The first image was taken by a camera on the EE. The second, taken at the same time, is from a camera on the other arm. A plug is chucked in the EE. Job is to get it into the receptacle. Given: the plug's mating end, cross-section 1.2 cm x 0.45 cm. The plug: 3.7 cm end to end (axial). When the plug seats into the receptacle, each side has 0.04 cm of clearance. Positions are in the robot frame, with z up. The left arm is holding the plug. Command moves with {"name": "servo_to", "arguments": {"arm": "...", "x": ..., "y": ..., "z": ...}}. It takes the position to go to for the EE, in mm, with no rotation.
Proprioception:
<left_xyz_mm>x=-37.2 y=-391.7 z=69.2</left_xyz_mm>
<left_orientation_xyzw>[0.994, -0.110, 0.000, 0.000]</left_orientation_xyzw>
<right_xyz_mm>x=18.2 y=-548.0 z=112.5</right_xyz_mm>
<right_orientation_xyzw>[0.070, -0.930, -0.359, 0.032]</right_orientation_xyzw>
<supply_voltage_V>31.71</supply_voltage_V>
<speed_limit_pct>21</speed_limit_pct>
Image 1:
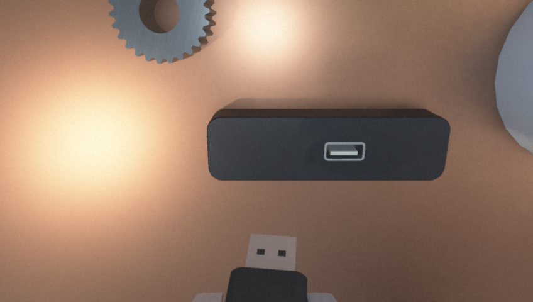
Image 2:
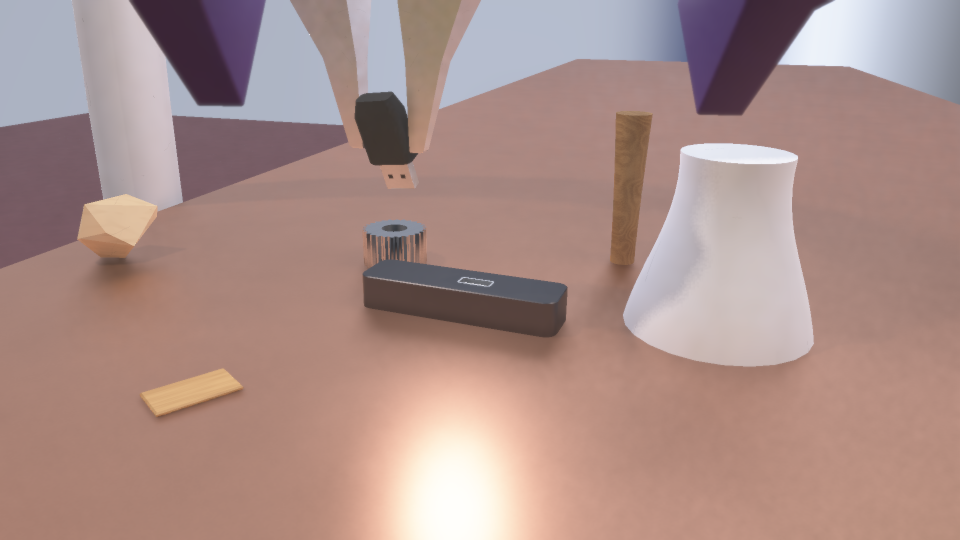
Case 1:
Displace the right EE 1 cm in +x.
{"name": "servo_to", "arguments": {"arm": "right", "x": 28.2, "y": -548.0, "z": 112.5}}
